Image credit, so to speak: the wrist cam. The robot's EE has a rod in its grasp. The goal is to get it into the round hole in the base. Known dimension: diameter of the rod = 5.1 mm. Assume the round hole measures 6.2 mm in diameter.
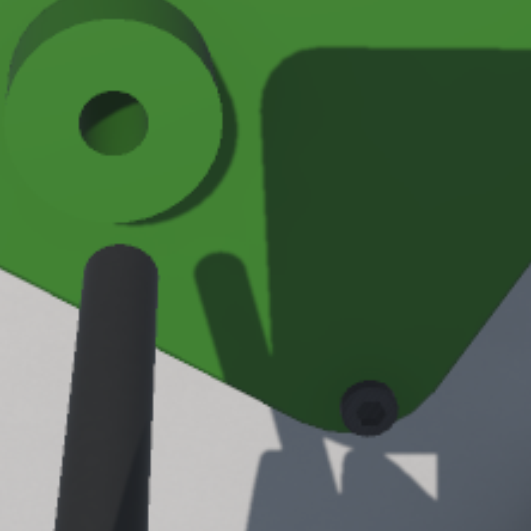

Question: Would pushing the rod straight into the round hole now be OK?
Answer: No. Swing the rod's rear end 4 deg right and 7 deg towards the camera, pivoting on its tip. Move the rod 2 mm away from the camera. Then slide it straight in.
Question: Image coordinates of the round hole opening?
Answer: x=113, y=123
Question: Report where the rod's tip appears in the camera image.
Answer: x=121, y=276
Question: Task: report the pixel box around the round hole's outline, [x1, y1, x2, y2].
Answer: [78, 90, 148, 155]
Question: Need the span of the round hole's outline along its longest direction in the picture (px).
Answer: 70
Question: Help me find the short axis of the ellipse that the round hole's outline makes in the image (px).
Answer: 65
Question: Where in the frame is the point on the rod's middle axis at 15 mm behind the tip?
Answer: x=110, y=412
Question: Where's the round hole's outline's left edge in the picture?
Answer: x=78, y=125
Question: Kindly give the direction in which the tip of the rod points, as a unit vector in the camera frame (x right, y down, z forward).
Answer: [0.00, -0.50, 0.87]
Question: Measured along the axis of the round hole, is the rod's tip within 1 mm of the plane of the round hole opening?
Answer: no
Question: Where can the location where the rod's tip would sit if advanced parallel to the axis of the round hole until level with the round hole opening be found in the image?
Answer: x=113, y=97
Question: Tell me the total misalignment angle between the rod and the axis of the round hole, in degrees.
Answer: 8
